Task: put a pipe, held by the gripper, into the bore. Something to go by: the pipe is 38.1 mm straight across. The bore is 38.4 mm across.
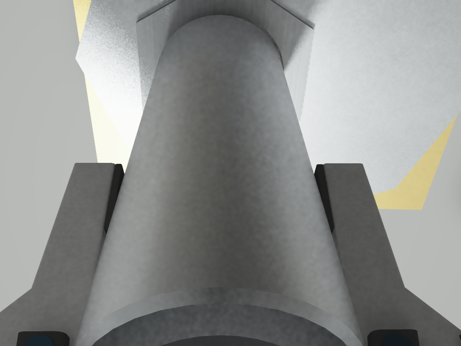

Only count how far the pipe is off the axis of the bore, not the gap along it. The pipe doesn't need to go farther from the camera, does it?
Yes, it does.
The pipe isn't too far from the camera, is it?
No, it isn't.
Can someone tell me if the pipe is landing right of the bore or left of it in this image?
It's landing left of it.
